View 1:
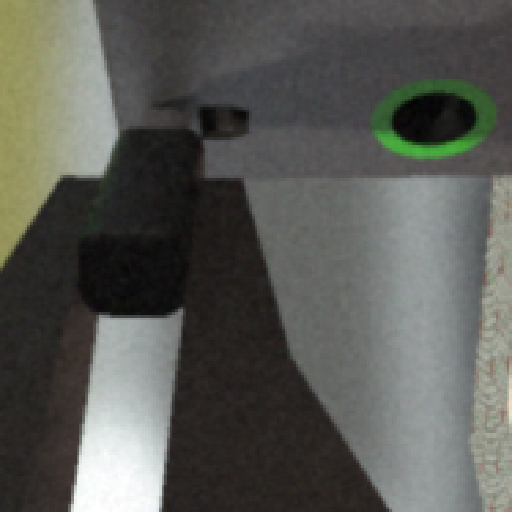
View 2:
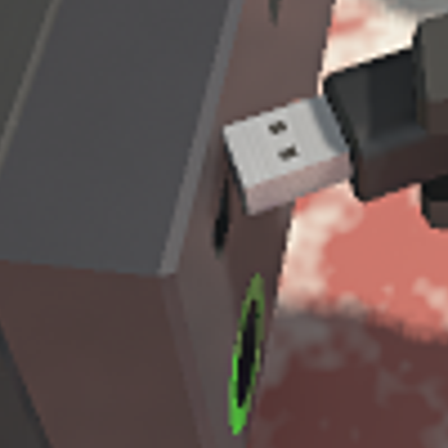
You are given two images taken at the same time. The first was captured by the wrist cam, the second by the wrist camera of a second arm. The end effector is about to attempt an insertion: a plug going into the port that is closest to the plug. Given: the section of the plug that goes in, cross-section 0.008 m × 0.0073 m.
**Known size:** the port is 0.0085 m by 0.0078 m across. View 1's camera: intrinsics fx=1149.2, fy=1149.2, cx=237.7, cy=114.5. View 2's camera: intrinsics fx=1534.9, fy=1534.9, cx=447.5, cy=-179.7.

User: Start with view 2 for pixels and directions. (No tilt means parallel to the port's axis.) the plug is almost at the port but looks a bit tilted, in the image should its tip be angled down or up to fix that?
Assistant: its tip should be angled up.

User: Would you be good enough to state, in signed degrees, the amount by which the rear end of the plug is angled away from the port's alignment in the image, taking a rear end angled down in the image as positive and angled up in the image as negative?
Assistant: -25°

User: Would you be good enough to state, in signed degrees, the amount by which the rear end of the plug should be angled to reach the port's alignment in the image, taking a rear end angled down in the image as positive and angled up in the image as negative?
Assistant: +25°

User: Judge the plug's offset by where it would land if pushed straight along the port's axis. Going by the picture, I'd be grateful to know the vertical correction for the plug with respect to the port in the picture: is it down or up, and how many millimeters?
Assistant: Down, 4.6 mm

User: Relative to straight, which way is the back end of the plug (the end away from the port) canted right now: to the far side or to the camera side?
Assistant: Far side

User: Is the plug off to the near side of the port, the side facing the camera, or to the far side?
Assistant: near

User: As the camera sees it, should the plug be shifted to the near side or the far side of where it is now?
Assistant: the far side

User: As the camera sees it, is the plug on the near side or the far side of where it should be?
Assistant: the near side
